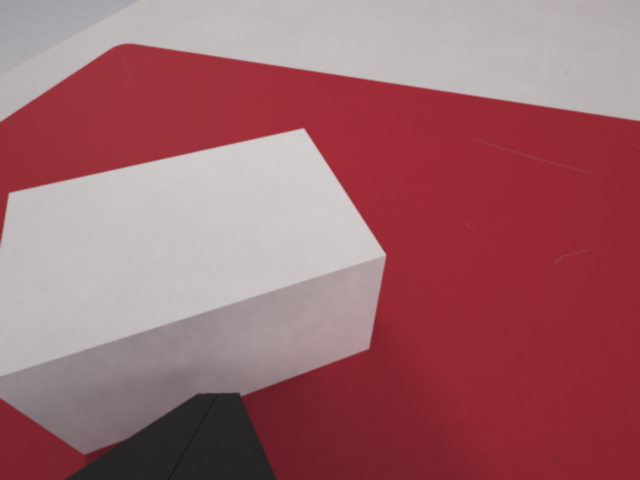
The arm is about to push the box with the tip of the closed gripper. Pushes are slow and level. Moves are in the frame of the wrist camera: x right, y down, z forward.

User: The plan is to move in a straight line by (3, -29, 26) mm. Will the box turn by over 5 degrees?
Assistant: Yes
